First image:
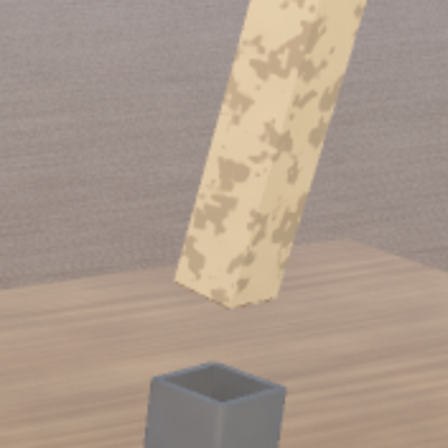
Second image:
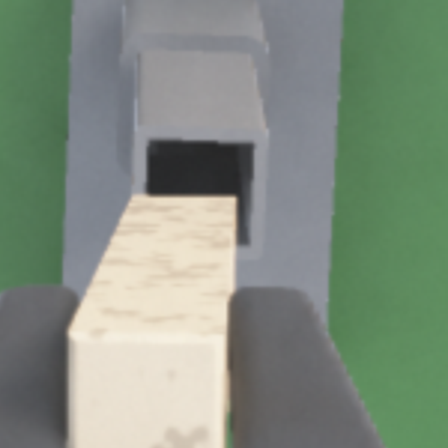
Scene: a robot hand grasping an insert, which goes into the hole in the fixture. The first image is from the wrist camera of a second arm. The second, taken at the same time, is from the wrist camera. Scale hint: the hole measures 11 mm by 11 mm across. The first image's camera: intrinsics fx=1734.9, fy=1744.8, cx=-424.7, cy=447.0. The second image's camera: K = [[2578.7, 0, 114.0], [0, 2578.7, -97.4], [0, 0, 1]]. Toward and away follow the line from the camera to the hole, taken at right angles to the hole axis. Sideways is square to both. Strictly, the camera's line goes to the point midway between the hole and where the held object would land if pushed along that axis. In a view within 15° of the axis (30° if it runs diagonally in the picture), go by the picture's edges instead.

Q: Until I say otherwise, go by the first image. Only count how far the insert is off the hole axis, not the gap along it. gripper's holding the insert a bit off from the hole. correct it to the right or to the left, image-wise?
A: to the right
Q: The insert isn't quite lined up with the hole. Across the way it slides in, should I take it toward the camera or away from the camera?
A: toward
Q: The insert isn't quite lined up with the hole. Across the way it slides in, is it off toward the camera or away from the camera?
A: away
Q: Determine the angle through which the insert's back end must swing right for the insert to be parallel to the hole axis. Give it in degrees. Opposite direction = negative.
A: -8.0
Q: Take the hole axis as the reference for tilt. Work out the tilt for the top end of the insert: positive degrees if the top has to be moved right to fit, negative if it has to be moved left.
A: -8.0°
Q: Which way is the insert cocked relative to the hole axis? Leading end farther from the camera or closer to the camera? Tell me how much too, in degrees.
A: farther, 3.1°
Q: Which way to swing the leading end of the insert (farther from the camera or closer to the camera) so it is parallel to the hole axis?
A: closer
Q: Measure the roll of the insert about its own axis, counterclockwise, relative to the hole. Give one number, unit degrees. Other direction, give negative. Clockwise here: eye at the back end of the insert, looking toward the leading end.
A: 2.3
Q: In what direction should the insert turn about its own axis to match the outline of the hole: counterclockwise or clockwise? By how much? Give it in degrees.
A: clockwise, 2.3°
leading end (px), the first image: [224, 292]
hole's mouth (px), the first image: [218, 383]
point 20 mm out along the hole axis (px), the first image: [235, 248]
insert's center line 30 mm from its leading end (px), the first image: [283, 86]
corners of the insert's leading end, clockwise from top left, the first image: [178, 284], [220, 276], [269, 300], [228, 309]
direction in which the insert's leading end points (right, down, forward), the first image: [-0.09, 0.88, 0.47]
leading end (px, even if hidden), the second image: [183, 247]
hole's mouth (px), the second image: [198, 192]
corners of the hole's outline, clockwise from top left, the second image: [147, 138], [254, 142], [249, 247], [143, 242]
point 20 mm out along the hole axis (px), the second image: [202, 244]
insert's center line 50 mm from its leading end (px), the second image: [165, 327]
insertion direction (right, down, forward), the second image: [0.02, -0.13, 0.99]
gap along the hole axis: 12.7 mm
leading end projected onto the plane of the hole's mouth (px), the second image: [182, 214]
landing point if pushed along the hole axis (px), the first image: [213, 376]
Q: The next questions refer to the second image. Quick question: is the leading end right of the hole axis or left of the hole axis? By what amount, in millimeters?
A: left, 1.7 mm
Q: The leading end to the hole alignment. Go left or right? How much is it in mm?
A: right, 1.7 mm
